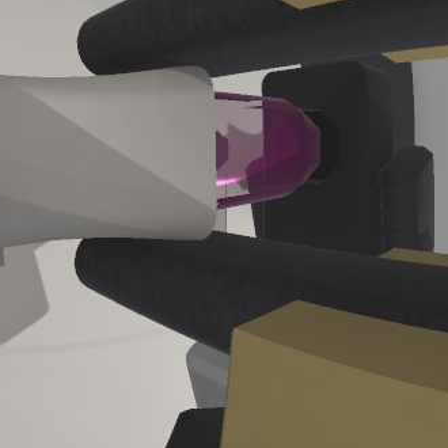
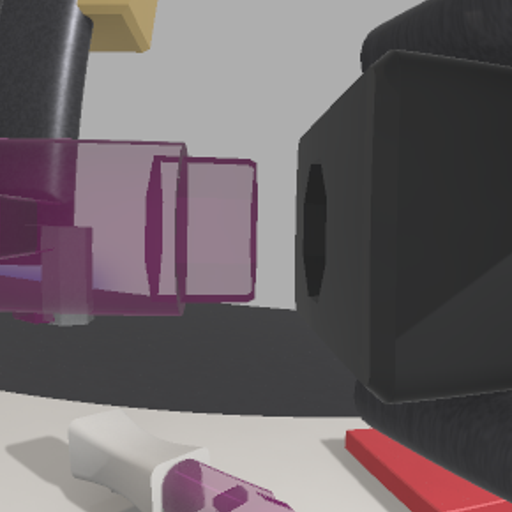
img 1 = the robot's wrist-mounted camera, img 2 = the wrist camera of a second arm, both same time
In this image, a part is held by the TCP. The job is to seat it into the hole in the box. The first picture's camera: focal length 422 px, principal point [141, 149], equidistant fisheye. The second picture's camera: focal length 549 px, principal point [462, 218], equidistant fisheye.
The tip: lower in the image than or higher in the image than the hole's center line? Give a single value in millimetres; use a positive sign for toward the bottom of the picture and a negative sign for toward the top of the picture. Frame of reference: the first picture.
0

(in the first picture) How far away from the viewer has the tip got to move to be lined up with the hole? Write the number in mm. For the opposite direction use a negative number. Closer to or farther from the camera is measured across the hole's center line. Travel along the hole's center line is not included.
0
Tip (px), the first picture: [289, 146]
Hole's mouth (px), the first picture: [306, 146]
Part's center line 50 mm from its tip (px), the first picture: [42, 157]
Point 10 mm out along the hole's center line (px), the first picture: [280, 147]
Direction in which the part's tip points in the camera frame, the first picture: [0.80, -0.03, 0.60]
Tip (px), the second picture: [253, 230]
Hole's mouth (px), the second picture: [313, 230]
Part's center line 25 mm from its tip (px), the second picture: [31, 225]
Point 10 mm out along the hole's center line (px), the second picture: [221, 228]
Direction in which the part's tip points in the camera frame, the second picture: [0.91, 0.02, 0.42]
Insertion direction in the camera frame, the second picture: [0.91, 0.02, 0.42]
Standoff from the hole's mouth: 7 mm
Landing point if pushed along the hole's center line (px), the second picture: [313, 231]
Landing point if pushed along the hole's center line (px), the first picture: [306, 145]
